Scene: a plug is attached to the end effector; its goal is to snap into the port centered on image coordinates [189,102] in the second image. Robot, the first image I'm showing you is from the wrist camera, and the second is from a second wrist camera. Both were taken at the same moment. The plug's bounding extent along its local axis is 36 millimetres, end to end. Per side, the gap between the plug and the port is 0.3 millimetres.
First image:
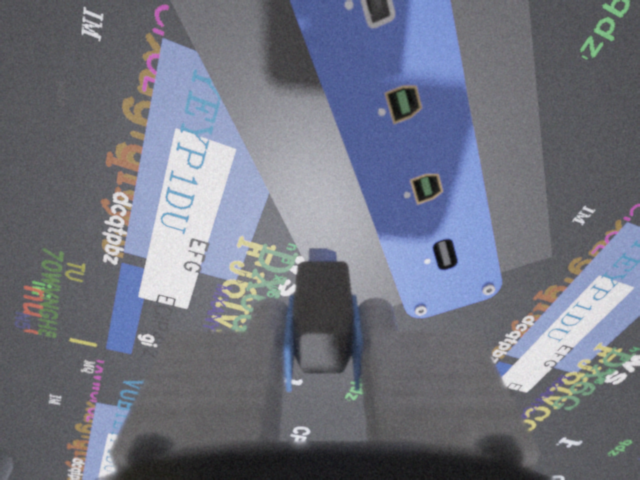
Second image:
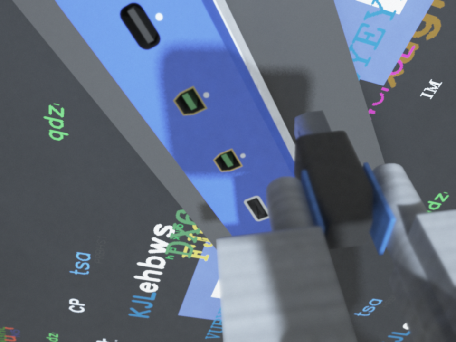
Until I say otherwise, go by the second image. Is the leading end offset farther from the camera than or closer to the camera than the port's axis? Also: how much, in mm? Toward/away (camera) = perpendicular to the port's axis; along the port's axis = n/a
Closer, 5.7 mm
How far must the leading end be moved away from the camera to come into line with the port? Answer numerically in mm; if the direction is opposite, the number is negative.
5.7
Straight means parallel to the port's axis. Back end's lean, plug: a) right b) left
a
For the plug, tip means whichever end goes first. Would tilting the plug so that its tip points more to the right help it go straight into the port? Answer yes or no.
yes
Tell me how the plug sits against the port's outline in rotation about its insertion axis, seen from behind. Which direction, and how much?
Clockwise, 21.2 degrees
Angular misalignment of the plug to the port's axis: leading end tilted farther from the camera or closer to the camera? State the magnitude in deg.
Closer, 6.8°
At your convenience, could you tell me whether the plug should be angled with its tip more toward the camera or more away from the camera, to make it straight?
Away
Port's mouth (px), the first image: (427, 187)
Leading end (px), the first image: (322, 260)
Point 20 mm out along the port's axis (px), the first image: (445, 219)
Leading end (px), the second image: (307, 123)
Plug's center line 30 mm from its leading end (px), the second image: (339, 209)
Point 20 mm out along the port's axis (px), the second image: (185, 134)
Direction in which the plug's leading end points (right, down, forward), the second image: [-0.08, -0.71, 0.70]
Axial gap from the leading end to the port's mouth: 29.7 mm
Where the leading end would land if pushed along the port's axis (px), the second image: (291, 76)
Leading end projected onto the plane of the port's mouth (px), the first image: (318, 206)
